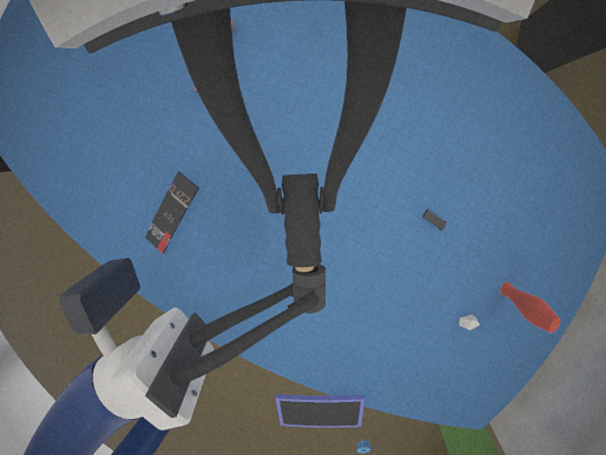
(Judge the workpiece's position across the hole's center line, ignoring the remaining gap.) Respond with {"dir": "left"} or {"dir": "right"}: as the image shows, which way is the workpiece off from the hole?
{"dir": "left"}
